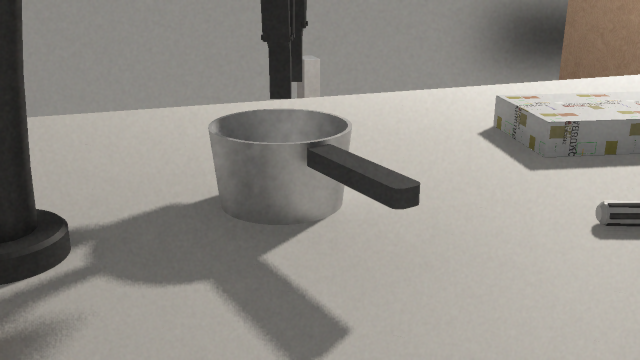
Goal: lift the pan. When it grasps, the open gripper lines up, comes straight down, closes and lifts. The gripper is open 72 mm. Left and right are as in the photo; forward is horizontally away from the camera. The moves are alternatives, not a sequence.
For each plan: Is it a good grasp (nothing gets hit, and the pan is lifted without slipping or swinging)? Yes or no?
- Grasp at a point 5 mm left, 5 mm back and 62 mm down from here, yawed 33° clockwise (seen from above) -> No
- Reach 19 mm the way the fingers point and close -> No
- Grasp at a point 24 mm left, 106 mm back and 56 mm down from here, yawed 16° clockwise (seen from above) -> Yes
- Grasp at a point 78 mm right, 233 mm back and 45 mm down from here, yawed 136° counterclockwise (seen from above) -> No
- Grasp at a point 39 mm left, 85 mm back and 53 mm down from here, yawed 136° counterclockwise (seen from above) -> Yes
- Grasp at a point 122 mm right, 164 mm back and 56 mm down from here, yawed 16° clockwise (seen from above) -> No
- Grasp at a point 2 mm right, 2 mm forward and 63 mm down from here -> Yes
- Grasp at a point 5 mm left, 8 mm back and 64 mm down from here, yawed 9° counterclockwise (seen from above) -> Yes
